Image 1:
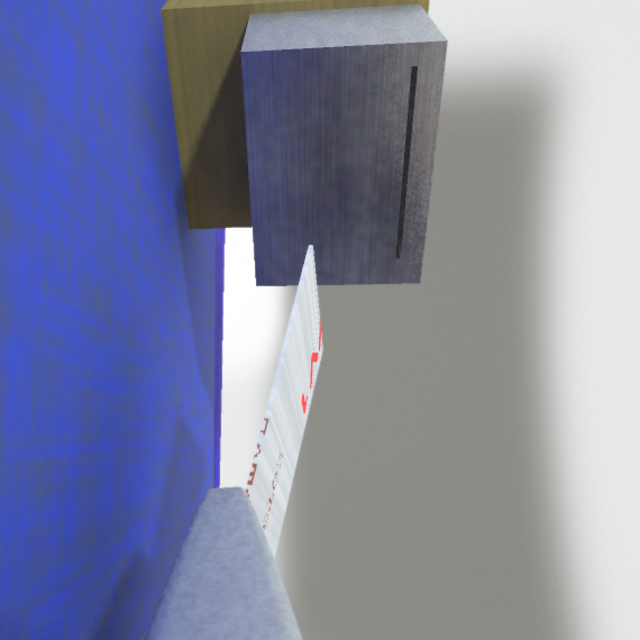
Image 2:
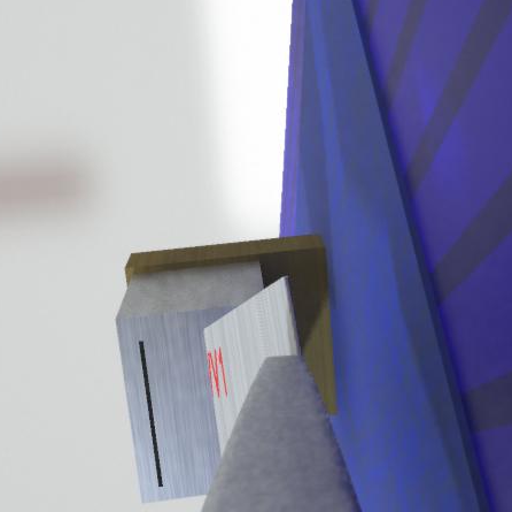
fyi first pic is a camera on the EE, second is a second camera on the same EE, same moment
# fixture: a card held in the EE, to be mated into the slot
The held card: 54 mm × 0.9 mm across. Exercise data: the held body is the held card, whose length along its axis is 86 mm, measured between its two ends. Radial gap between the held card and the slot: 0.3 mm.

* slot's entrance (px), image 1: (405, 171)
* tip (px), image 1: (317, 304)
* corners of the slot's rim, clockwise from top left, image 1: (411, 70), (417, 69), (400, 256), (395, 256)
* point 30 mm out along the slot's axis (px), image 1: (423, 225)
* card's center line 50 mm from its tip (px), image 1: (266, 515)
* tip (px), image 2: (218, 426)
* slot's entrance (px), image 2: (151, 415)
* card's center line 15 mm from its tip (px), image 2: (228, 428)
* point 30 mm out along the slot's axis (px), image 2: (140, 471)
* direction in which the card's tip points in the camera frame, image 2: [-0.29, 0.31, 0.91]
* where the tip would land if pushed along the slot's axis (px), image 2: (219, 362)
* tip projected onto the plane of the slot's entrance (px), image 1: (313, 228)
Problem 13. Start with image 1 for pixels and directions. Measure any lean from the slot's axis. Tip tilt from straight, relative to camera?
26° toward the camera.
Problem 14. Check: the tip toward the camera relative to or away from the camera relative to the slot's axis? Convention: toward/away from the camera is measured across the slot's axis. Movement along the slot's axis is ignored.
away
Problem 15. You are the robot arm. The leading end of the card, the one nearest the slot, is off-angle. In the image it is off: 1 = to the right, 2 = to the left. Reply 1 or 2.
1
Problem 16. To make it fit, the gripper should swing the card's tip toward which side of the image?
Left
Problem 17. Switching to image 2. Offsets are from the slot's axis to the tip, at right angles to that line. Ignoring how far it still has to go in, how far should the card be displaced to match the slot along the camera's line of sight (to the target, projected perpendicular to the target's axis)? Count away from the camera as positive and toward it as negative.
+21 mm
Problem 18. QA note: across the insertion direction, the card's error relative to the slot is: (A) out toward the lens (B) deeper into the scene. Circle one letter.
A
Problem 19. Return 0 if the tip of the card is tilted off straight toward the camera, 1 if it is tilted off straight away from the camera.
1
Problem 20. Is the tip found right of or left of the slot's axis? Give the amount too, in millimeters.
right, 21 mm
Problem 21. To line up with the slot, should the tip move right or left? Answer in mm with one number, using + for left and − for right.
21
